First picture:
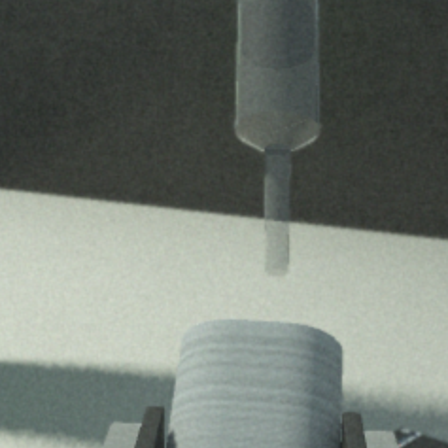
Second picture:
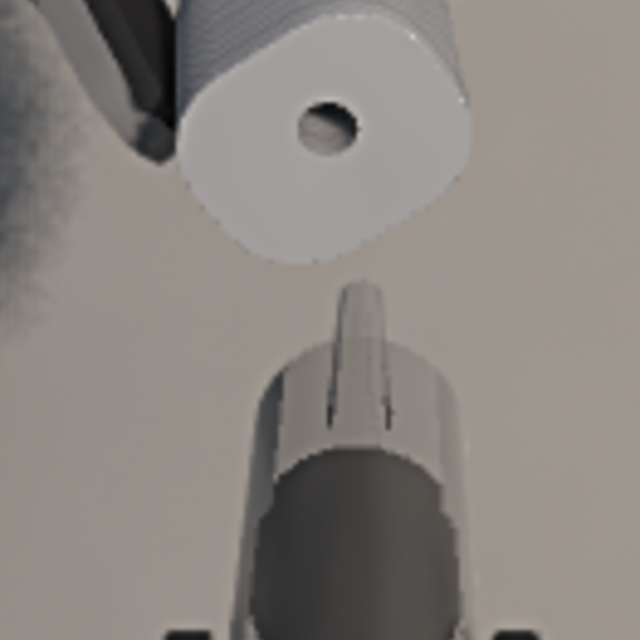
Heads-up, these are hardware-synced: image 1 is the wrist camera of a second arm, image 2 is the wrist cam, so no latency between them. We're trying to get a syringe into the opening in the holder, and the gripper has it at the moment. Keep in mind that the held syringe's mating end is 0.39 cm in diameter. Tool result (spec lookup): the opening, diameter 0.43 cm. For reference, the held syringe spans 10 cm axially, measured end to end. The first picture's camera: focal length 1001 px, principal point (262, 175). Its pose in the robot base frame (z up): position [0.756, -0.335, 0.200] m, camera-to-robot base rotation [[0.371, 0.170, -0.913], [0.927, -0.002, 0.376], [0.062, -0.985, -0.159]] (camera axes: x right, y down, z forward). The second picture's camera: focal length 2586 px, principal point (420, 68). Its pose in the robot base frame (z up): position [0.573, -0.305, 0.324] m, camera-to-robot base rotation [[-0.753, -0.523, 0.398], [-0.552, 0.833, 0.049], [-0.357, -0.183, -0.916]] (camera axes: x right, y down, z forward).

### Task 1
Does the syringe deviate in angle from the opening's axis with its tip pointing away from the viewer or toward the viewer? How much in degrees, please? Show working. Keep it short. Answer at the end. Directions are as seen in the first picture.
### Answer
Tip at (277, 273)
30 mm back along its center line: (277, 81)
If it were straight, that would be at (291, 107)
The difference has a component of 29.2 px toward the viewer
At about 4.47 px/mm, that's 29.2 / 4.47 = 6.5 mm
Its rear end leans asin(6.5 / 30) = 13° that way, so its tip points away from the viewer
Answer: 13° away
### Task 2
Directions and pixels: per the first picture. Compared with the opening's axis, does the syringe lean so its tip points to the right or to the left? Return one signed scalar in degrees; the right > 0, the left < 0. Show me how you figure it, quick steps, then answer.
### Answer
Tip at (277, 273)
30 mm back along its center line: (277, 81)
If it were straight, that would be at (291, 107)
The difference has a component of 15.5 px to the left
At about 6.62 px/mm, that's 15.5 / 6.62 = 2.3 mm
Its rear end leans asin(2.3 / 30) = 4° that way, so its tip points to the right
Answer: +4
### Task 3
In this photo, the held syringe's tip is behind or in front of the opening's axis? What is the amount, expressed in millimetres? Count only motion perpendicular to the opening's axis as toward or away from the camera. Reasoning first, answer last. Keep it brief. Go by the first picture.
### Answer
The first picture: tip at (277, 273), opening at (256, 351)
The second picture: tip at (361, 301), opening at (327, 129)
Let g be the gap along the axis, d the offset away from the first picture's camera, and s the offset to the right in the first picture
s ≈ 1.8 mm
In the first picture it looks 10.7 mm out along the axis: 0.89 g - 0.46 d = 10.7
In the second picture it looks 11.6 mm out along the axis: 0.5 g + 0.73 d + 0.47 s = 11.6
Solving: g = 14.5 mm, d = 4.8 mm
Answer: 4.8 mm behind
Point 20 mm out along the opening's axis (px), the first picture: (268, 219)
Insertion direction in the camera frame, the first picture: [-0.08, 0.79, -0.61]
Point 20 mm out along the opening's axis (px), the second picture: (344, 286)
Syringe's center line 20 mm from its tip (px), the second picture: (359, 423)
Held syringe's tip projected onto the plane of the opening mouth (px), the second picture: (348, 188)
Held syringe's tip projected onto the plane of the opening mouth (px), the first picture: (268, 370)
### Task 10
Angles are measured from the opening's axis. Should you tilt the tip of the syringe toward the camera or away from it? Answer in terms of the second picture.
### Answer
toward
